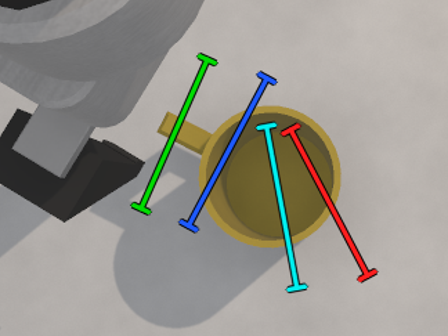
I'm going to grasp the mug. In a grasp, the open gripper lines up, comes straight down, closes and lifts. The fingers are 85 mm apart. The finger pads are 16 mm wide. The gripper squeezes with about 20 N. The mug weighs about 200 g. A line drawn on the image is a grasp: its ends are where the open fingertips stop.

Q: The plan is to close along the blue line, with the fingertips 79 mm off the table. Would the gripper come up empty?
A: No.
